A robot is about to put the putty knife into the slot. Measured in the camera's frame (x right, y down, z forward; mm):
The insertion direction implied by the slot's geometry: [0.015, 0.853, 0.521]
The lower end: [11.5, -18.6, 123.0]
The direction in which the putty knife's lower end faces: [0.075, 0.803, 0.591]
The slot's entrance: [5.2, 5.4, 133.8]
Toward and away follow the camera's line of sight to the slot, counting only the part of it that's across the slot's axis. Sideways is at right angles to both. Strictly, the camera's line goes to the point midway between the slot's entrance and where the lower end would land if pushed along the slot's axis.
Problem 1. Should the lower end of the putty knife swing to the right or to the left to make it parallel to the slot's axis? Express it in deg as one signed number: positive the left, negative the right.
3

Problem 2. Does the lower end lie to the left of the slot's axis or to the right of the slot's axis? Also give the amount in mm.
6.5 mm right

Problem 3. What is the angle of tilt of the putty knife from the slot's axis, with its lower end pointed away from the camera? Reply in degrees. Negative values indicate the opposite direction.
5

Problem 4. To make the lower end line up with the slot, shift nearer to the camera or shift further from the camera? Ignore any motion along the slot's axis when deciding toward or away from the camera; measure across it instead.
nearer
